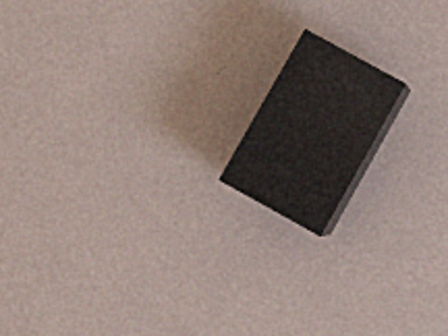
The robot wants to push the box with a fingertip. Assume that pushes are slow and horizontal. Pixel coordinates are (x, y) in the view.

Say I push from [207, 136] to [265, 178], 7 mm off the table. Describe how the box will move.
It slides, and turns counterclockwise by about 20° (seen from above).
